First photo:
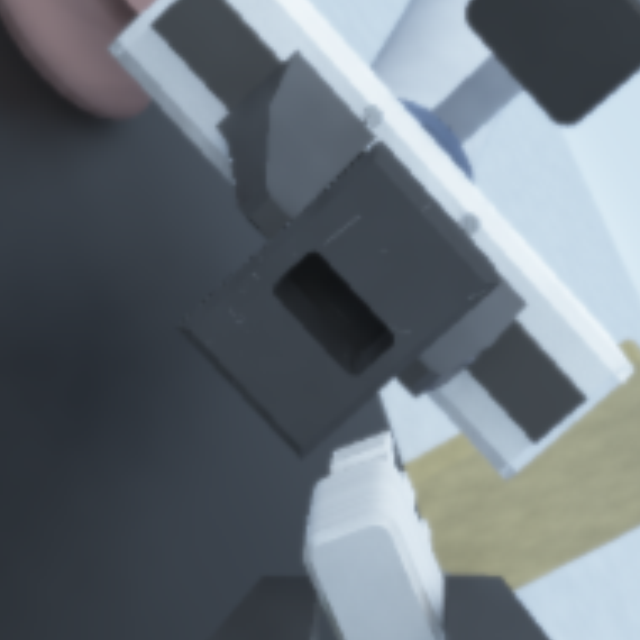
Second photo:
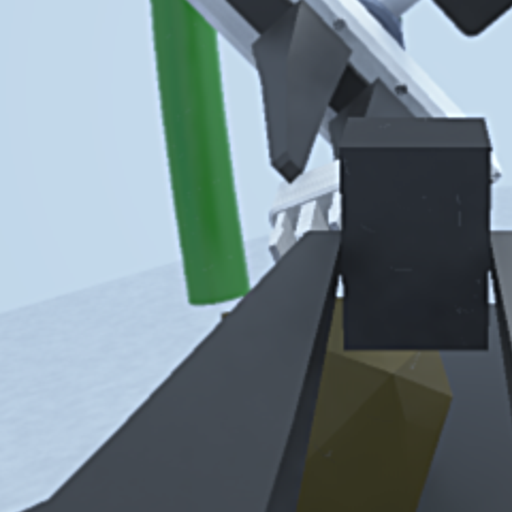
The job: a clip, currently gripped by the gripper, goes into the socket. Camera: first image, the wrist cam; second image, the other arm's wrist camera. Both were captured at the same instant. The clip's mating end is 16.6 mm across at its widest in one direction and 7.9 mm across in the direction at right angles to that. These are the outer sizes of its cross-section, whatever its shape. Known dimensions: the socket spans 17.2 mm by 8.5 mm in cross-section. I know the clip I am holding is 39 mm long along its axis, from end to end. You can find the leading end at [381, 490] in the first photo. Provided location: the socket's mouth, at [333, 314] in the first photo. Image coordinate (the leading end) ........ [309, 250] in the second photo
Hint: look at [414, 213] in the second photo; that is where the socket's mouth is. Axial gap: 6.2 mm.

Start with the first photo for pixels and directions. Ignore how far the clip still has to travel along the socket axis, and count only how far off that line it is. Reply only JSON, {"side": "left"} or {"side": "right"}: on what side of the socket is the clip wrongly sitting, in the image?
{"side": "right"}
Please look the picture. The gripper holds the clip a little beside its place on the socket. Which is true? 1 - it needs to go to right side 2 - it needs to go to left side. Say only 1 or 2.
2
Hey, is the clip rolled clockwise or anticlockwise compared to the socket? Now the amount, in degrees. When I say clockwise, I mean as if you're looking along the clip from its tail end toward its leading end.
Clockwise, 21°
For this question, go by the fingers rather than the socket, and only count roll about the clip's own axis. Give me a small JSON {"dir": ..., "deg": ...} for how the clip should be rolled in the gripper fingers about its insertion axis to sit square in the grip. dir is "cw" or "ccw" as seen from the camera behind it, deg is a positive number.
{"dir": "cw", "deg": 21}
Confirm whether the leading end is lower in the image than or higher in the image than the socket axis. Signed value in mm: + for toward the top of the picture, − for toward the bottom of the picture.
-23.0
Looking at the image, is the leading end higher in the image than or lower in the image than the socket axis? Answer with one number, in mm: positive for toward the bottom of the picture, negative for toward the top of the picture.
23.0
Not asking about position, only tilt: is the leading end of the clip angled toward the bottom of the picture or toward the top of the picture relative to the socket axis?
Up
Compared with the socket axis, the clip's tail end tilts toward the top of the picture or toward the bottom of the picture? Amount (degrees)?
Down, 2°
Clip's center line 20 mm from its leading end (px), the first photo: [379, 545]
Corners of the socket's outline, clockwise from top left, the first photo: [267, 288], [313, 246], [399, 339], [353, 380]
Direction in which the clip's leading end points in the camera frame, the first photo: [0.00, -0.20, 0.98]
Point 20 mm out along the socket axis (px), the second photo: [415, 179]
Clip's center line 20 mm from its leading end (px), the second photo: [316, 215]
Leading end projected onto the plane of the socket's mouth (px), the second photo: [305, 263]
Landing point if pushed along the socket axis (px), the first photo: [383, 477]
